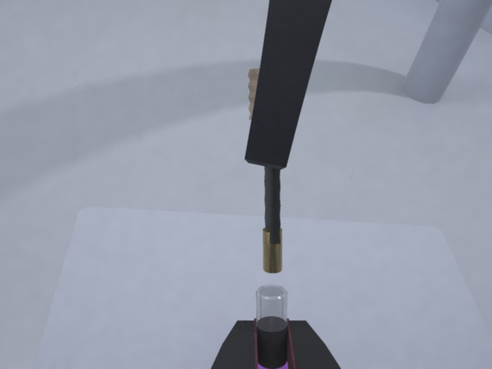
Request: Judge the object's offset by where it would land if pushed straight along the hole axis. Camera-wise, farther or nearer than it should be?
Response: Farther
